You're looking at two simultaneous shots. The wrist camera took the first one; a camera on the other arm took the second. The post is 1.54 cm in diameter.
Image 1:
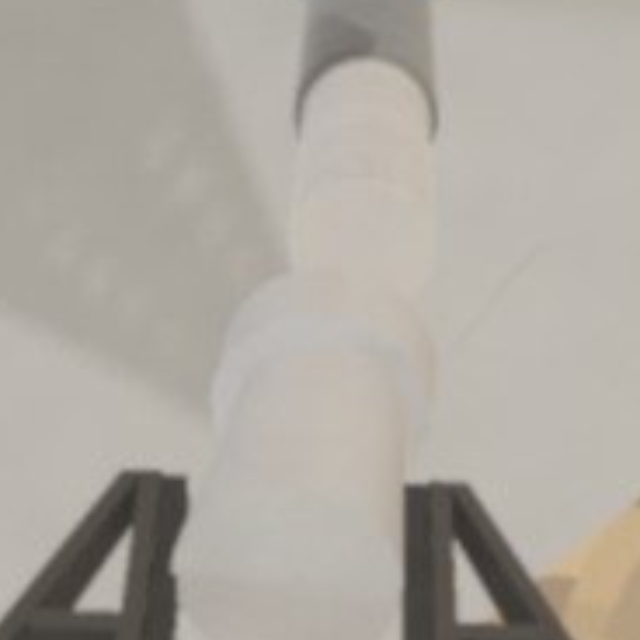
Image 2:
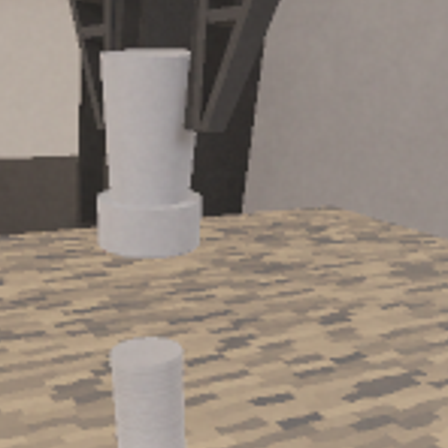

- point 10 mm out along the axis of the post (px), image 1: [361, 295]
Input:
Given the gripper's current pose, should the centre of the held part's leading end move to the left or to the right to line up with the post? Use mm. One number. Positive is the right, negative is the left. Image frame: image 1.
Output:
3
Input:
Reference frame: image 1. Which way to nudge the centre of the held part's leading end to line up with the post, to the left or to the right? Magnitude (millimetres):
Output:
3 mm right
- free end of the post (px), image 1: [362, 250]
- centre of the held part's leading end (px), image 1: [331, 359]
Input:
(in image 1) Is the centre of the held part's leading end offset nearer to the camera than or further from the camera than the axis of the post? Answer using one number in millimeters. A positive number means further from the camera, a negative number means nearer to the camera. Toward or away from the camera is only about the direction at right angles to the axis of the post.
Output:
0
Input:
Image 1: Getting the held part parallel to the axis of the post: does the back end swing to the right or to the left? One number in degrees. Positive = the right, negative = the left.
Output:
4
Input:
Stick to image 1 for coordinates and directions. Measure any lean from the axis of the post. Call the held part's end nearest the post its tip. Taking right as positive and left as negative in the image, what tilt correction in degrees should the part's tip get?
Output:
-4°
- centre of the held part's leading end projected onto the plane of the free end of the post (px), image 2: [154, 353]
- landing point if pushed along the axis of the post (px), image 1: [337, 248]
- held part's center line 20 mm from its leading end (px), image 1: [306, 484]
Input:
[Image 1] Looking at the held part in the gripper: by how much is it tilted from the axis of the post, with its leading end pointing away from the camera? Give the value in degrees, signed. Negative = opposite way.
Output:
-2
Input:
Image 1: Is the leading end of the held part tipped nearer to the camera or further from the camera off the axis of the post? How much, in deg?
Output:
2 degrees nearer
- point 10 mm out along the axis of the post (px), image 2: [143, 305]
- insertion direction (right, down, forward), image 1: [-0.03, -0.52, 0.85]
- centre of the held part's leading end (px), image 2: [148, 243]
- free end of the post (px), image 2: [146, 350]
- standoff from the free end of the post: 23 mm
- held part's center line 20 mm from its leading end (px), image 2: [150, 134]
